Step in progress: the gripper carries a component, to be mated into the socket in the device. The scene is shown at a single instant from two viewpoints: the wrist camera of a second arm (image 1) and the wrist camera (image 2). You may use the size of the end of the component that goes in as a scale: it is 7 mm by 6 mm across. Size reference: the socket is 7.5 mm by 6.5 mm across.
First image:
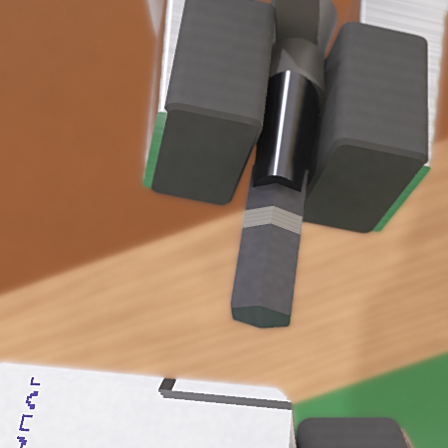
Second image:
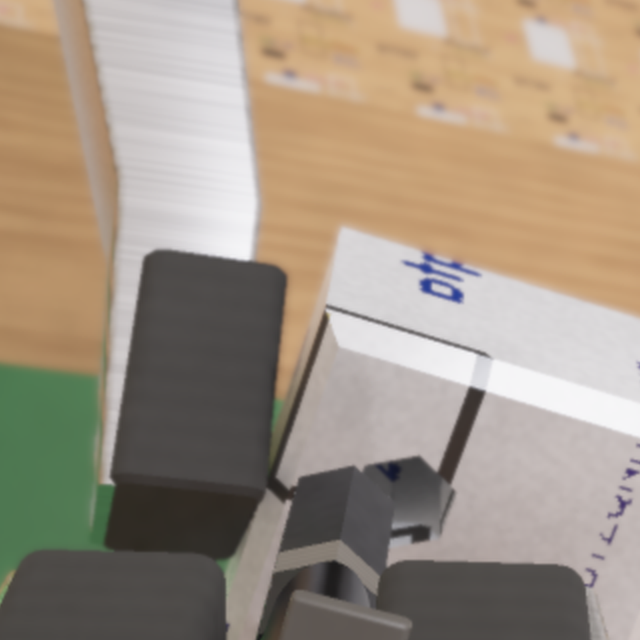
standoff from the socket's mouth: 8.9 mm
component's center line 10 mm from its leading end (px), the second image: (321, 604)
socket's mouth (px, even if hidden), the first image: (206, 410)
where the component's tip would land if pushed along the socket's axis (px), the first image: (250, 405)

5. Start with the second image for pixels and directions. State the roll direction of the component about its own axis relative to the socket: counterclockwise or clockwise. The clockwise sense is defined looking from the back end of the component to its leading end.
counterclockwise

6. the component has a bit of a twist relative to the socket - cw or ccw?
ccw
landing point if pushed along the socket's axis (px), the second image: (350, 440)
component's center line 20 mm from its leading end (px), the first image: (283, 149)

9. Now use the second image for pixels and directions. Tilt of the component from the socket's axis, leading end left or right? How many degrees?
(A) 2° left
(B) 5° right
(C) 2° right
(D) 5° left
C

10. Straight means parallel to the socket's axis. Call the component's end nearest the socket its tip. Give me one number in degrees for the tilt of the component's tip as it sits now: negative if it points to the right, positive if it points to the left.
-2°
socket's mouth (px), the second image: (402, 502)
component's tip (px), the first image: (260, 317)
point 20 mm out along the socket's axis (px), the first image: (229, 231)
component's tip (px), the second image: (340, 511)

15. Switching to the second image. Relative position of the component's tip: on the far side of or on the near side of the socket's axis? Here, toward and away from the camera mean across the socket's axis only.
near side

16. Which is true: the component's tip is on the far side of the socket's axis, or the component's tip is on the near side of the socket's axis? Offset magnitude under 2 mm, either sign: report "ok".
near side

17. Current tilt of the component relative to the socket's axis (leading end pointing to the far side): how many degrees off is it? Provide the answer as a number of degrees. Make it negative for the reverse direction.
1

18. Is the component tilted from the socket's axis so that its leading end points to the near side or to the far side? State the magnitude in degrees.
1° to the far side
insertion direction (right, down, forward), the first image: [-0.13, 0.85, -0.51]
